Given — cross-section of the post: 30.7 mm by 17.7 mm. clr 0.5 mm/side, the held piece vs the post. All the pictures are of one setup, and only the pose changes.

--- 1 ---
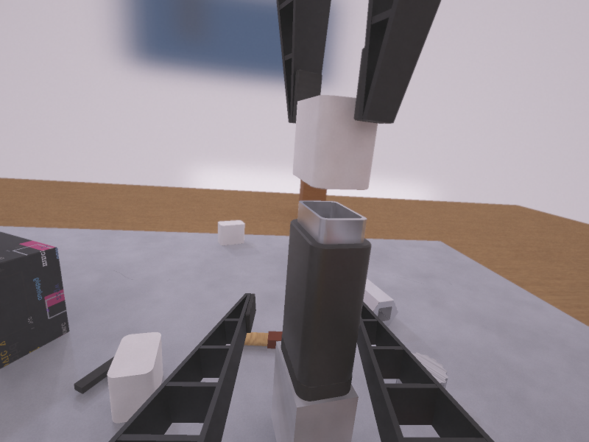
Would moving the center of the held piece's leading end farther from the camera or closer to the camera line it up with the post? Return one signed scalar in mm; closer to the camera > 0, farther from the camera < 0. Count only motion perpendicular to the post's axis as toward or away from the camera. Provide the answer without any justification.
0.9
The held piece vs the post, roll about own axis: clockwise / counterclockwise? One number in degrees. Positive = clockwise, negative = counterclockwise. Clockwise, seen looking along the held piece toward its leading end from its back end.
1
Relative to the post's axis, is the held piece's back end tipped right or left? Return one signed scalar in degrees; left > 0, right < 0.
0
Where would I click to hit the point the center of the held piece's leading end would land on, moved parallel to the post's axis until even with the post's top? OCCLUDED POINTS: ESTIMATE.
[324, 208]

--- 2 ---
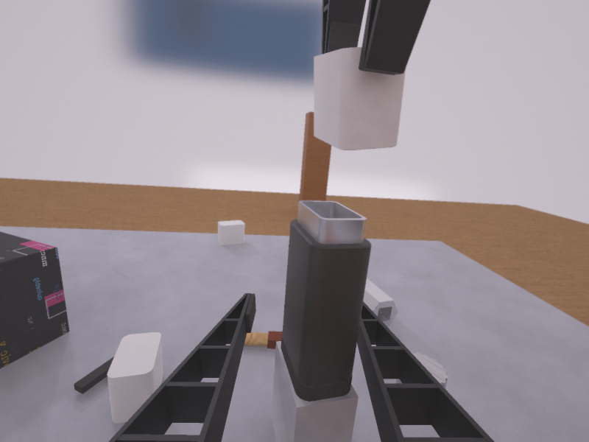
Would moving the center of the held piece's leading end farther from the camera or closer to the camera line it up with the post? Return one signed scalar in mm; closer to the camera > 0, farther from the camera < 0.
2.2
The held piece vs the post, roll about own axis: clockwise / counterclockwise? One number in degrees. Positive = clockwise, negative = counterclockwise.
1
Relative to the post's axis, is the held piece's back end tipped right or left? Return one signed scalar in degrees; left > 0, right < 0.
4
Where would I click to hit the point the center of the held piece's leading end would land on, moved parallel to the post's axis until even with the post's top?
[343, 209]

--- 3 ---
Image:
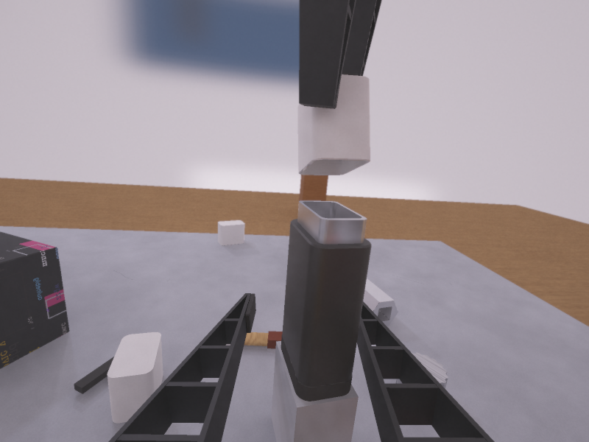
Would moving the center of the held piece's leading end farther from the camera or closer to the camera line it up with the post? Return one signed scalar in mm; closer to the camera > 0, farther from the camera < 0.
4.2
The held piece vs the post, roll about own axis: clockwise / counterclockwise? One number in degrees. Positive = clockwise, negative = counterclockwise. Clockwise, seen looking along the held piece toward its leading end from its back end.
6
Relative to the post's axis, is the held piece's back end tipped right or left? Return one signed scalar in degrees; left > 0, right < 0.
7
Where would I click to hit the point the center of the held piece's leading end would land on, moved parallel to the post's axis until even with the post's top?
[326, 206]

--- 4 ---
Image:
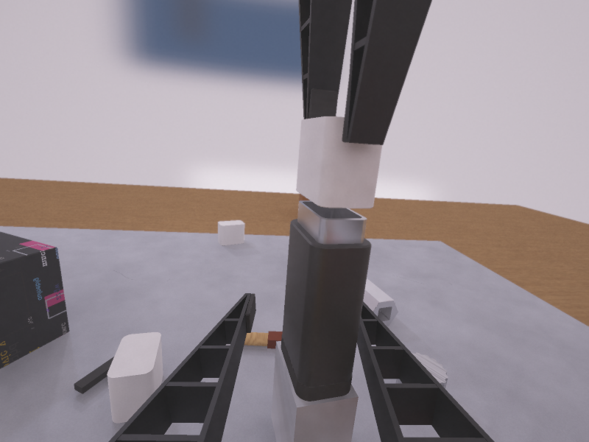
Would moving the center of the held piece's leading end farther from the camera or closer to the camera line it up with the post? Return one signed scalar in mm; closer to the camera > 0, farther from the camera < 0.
0.0
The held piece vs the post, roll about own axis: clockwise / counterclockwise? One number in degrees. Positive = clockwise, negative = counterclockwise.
0
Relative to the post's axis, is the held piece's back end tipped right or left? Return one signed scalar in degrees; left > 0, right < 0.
0
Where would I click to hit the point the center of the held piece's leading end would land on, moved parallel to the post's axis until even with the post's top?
[329, 209]

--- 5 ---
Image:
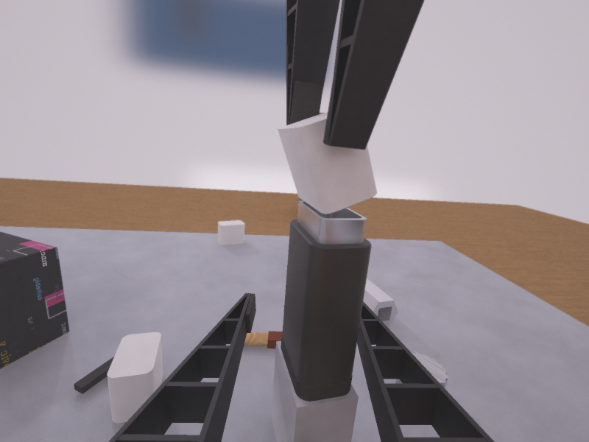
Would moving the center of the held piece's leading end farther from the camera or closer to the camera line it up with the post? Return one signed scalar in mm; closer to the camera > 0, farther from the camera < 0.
-2.1
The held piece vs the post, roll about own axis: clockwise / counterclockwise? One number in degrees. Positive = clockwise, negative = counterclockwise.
-1
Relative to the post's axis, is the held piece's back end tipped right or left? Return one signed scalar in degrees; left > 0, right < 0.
20
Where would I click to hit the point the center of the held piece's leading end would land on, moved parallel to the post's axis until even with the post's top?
[332, 210]

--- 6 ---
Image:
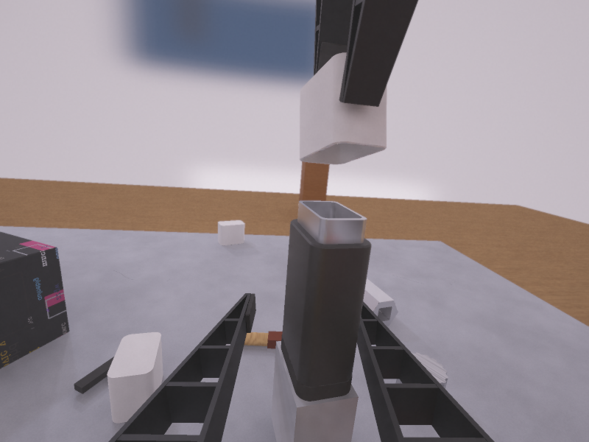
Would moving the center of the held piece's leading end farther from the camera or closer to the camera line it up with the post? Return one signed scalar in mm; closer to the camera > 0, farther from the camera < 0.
2.0
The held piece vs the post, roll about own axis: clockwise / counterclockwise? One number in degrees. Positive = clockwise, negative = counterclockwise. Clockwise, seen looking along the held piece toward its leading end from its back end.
-7
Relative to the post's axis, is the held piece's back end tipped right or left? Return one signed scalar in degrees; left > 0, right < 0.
6
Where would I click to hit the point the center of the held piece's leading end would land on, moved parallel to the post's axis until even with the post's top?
[333, 208]

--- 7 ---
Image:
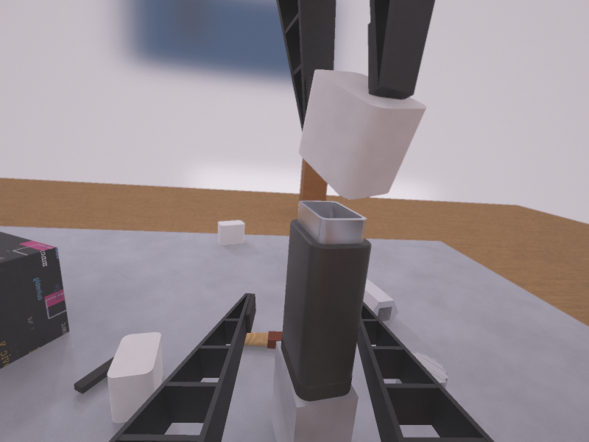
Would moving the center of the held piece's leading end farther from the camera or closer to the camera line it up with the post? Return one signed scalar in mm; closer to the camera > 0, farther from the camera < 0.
-5.6
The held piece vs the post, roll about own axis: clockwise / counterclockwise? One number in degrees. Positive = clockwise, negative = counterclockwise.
-15
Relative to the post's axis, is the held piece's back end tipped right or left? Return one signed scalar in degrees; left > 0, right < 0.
-9
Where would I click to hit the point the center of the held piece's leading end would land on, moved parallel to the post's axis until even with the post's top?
[336, 213]
